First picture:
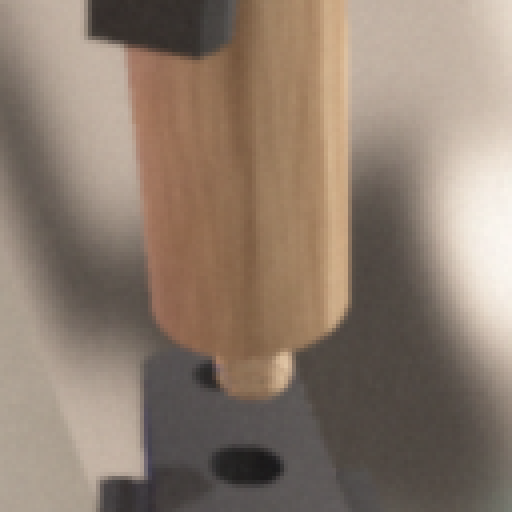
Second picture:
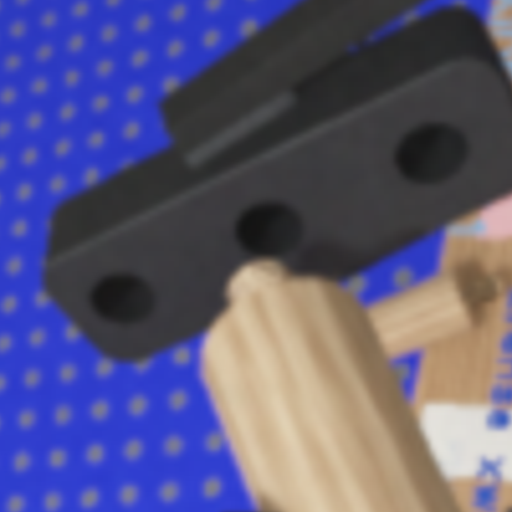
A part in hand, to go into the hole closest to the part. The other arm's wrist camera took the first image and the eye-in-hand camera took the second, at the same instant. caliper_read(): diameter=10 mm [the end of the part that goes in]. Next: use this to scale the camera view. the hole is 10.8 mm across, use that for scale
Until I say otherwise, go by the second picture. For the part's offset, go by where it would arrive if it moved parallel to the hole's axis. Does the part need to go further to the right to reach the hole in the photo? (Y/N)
Y
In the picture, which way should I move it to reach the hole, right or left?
right
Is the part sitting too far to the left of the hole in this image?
Yes
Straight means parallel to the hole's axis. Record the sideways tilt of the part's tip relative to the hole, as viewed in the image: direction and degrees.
Left, 14.2°
